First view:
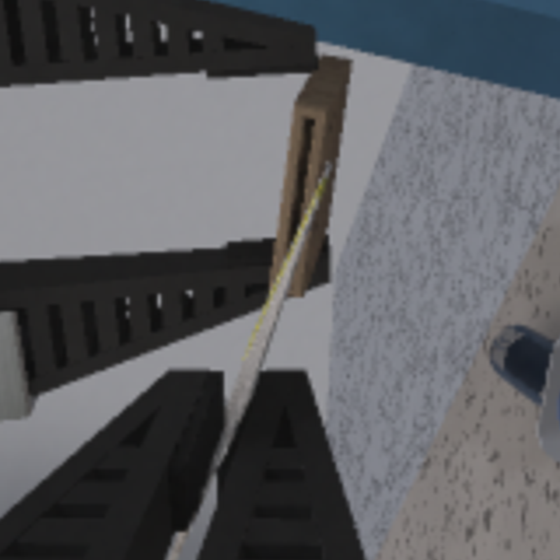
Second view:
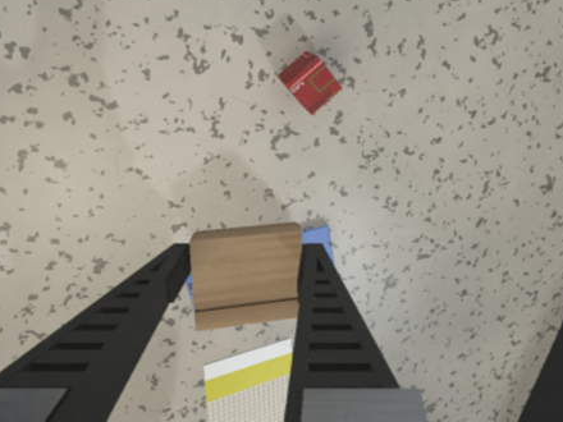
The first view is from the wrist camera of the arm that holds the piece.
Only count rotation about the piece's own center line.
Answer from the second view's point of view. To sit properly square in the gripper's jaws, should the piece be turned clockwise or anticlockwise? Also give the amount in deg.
Clockwise, 24 degrees
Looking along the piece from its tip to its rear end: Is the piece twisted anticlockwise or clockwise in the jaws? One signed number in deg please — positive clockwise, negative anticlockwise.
-24
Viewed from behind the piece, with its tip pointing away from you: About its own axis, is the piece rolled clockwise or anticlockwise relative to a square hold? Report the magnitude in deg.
Clockwise, 24 degrees
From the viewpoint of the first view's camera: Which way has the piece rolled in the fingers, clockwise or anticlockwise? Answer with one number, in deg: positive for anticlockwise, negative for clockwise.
-24
